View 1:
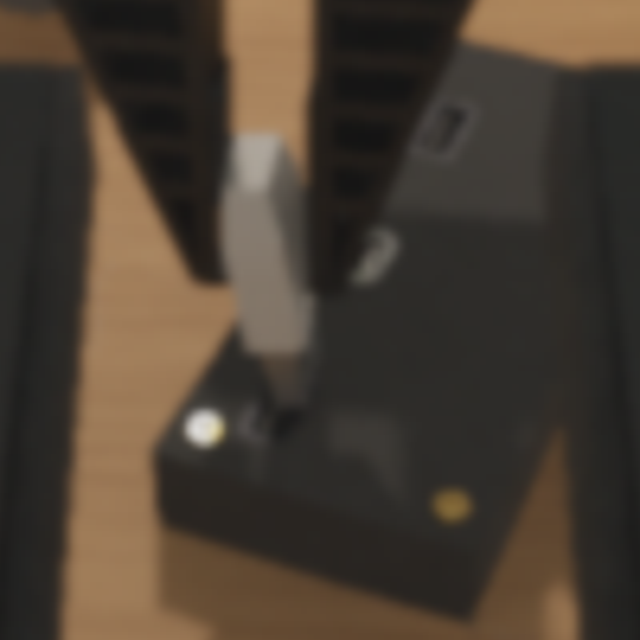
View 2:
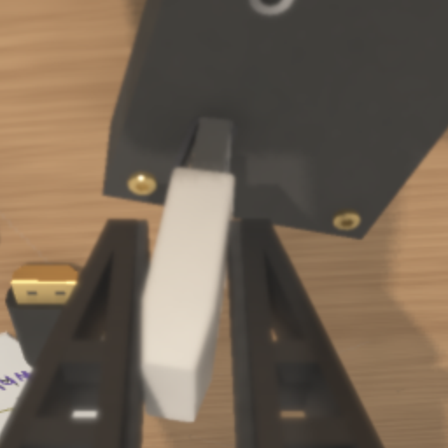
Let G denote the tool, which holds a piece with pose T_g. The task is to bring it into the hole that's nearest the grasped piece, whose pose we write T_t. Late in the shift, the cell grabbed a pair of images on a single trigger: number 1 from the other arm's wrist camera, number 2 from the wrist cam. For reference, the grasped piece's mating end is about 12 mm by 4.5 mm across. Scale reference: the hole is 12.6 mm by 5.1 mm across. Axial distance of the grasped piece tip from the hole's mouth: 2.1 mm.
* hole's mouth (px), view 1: (282, 404)
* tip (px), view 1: (297, 377)
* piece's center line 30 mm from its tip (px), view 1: (261, 207)
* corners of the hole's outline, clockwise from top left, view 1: (283, 369), (317, 379), (281, 441), (246, 430)
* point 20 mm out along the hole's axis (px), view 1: (281, 300)
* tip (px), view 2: (215, 147)
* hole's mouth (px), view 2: (203, 151)
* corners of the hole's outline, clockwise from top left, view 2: (198, 120), (232, 127), (207, 180), (176, 174)
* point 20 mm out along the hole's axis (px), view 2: (205, 265)
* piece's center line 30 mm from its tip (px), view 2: (180, 330)
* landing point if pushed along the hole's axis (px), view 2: (214, 136)
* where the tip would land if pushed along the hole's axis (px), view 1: (297, 388)

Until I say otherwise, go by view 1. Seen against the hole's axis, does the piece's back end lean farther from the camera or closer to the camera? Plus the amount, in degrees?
farther, 4 degrees

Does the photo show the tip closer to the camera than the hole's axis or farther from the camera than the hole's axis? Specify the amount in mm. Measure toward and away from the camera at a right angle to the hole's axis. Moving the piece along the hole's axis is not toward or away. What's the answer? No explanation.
farther, 3 mm

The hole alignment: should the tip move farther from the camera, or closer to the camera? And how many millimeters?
closer, 3 mm

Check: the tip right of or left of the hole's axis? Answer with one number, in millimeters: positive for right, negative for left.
2

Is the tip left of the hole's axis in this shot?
no

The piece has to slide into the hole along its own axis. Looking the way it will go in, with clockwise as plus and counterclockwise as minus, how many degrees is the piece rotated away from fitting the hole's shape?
-16°

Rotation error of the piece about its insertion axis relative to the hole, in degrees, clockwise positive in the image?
-16

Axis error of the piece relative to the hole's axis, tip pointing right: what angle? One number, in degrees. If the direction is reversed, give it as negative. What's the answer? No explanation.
9

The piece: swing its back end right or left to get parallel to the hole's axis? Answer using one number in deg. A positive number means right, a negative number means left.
9
